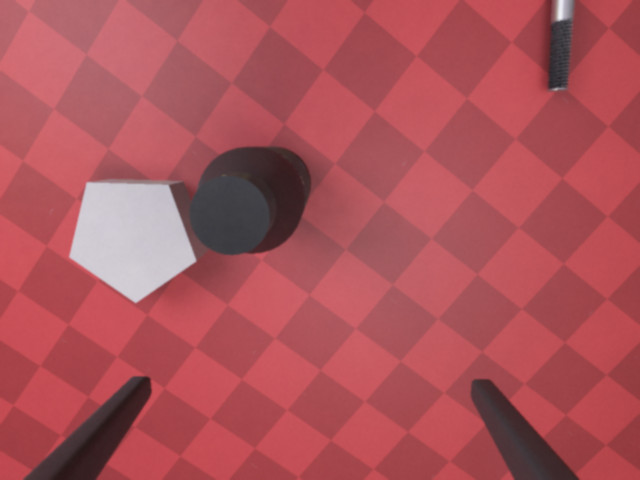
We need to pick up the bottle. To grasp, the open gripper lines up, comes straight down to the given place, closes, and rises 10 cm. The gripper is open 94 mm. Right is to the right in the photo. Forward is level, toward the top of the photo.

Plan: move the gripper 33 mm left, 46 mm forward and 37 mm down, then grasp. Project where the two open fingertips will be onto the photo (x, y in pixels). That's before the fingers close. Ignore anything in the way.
(90, 212) and (352, 213)

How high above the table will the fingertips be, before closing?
128 mm

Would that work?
Yes.

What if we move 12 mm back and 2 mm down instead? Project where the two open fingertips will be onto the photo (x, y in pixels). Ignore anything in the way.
(157, 415) and (465, 418)

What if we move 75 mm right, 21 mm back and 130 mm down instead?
(365, 300) and (523, 301)

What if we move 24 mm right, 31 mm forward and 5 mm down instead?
(230, 282) and (556, 284)

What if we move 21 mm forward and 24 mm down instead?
(174, 293) and (452, 294)

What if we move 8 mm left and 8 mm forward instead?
(121, 362) and (444, 365)

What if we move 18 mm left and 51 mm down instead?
(159, 317) and (386, 319)

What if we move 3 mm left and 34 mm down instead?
(179, 335) and (432, 337)

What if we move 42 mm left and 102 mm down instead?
(150, 279) and (327, 280)
